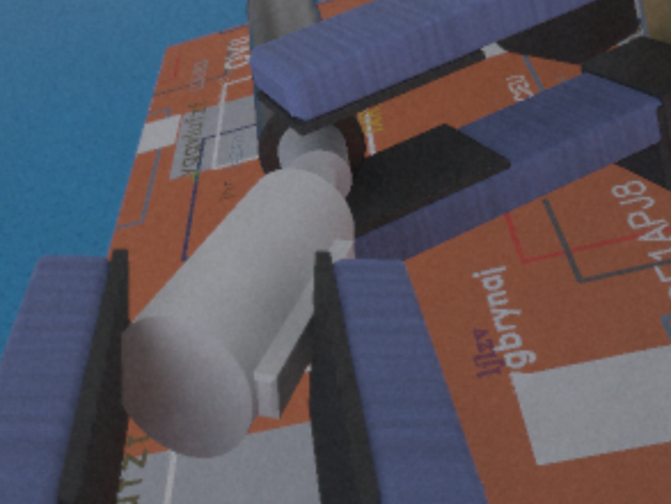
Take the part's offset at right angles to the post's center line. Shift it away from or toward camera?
Away

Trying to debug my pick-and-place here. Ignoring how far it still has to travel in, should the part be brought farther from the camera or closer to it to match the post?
Farther

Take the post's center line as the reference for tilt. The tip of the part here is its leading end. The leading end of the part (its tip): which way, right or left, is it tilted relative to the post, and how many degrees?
Right, 22°

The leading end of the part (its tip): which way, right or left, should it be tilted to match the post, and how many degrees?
Left, 22°

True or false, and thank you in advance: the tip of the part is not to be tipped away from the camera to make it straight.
True

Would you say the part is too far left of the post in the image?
Yes

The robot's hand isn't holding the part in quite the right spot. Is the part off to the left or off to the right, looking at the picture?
It's off to the left.
